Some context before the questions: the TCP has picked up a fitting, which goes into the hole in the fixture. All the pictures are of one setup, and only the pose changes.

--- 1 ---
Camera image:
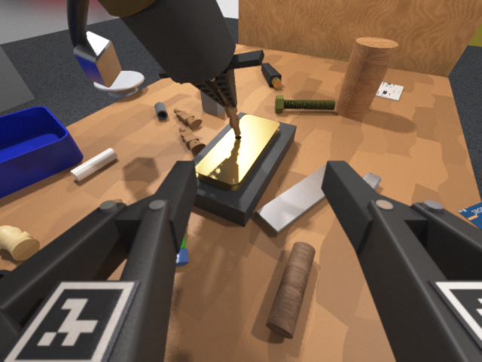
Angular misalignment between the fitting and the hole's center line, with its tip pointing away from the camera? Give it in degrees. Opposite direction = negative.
-6
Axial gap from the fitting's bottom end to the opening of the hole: 4 mm

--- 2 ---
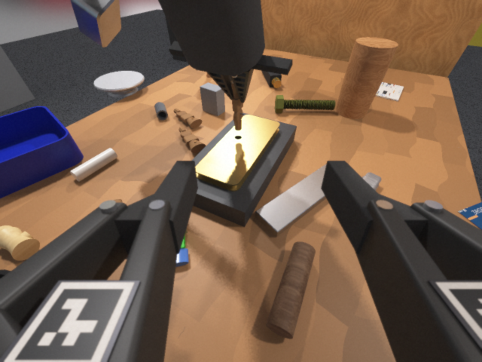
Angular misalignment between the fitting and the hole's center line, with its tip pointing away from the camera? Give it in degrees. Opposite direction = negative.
0
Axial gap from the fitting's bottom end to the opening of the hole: 11 mm

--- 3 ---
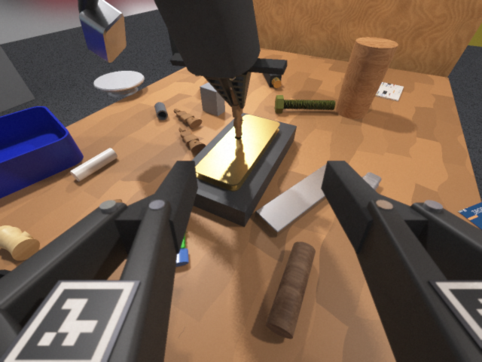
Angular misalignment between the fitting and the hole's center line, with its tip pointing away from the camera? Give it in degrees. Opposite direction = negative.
-6
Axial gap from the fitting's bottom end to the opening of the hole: 3 mm

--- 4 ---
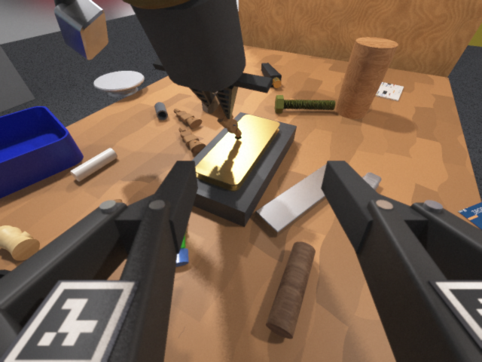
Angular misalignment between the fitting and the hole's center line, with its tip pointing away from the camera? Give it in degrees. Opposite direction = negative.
22
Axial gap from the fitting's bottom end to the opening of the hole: 5 mm

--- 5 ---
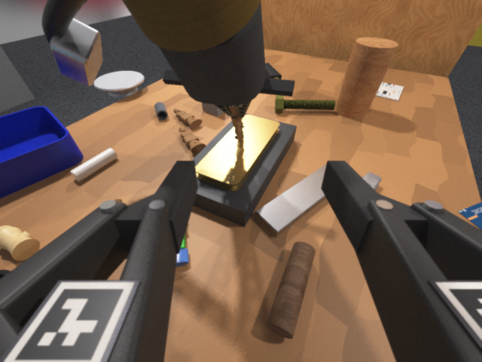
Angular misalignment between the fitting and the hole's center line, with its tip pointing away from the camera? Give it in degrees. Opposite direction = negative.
14
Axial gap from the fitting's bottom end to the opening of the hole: 1 mm
